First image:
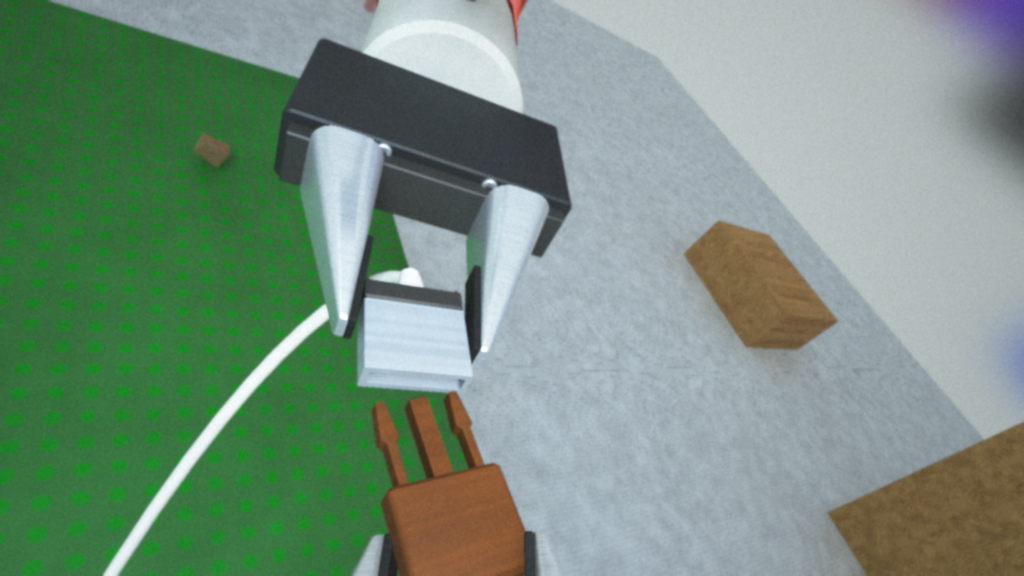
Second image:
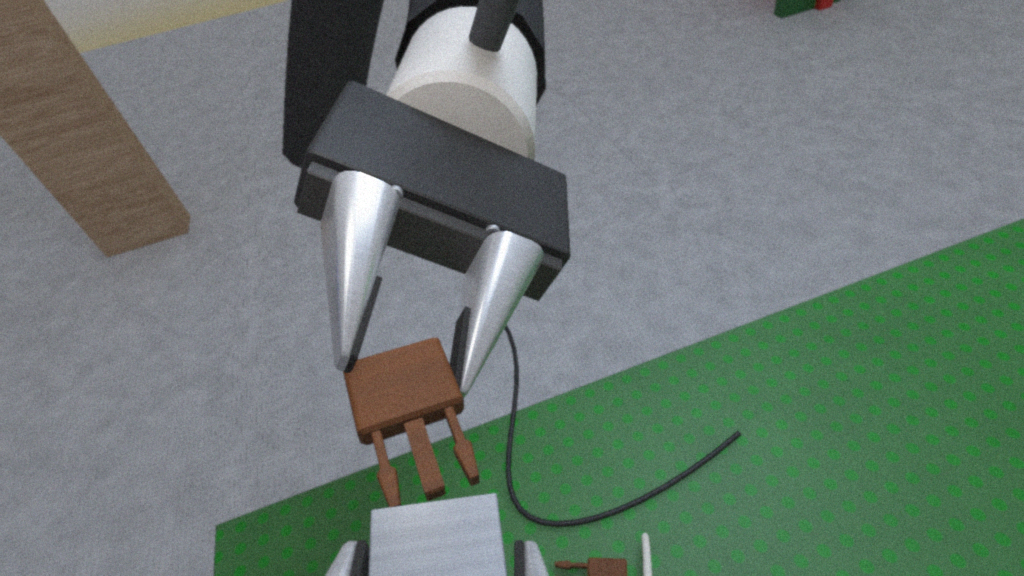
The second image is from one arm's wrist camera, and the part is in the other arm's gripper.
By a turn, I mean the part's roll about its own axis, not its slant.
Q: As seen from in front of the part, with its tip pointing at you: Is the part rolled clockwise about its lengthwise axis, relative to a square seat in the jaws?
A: No
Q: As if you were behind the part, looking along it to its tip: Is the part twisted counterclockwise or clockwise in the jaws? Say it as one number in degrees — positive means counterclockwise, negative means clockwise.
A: -27.3
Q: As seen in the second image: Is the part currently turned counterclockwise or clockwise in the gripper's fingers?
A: Counterclockwise
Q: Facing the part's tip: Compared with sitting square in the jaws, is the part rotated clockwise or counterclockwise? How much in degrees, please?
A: Counterclockwise, 27.3 degrees
